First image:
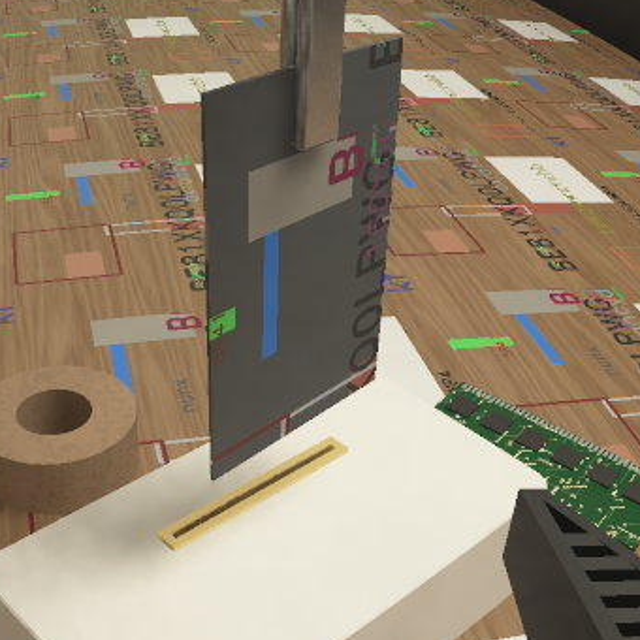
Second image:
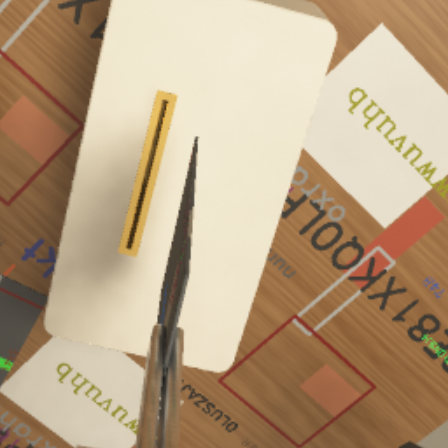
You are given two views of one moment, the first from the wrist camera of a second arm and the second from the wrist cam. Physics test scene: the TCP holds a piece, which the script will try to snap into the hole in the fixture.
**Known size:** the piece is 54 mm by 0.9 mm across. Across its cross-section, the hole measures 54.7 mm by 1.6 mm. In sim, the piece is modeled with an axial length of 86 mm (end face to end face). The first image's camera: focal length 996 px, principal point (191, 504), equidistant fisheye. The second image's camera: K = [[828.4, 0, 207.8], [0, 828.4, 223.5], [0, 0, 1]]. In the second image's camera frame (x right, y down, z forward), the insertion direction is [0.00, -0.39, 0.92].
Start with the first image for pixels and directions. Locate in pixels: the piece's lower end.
(298, 426)
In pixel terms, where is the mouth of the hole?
(258, 488)
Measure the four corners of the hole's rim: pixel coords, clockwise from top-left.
(173, 532), (329, 445), (333, 448), (178, 536)
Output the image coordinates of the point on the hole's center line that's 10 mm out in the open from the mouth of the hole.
(260, 457)
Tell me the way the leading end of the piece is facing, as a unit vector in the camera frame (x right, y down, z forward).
[0.03, 0.73, 0.68]
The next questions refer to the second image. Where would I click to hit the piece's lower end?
(178, 217)
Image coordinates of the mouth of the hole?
(146, 177)
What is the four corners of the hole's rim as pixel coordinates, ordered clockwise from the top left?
(162, 102), (167, 103), (131, 247), (127, 246)
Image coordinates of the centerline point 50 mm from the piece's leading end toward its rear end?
(170, 298)
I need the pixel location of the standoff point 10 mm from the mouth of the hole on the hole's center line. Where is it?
(144, 187)
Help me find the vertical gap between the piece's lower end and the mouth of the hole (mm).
26.8 mm
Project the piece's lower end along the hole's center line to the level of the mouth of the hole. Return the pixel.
(181, 186)
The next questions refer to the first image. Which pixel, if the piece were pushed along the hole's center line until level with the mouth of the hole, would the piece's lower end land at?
(290, 513)
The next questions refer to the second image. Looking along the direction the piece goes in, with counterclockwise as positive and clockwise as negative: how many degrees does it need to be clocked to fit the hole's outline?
-2°
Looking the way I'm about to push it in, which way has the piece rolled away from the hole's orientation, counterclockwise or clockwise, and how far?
Counterclockwise, 2°.
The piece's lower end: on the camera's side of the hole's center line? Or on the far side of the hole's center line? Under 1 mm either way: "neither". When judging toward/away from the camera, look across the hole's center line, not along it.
far side
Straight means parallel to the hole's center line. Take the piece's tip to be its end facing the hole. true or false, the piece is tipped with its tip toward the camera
true
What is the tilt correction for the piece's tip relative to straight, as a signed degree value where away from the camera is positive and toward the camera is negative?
+2°
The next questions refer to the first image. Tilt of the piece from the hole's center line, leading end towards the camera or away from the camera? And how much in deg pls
away, 1°
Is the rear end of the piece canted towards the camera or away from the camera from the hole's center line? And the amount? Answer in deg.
towards, 1°
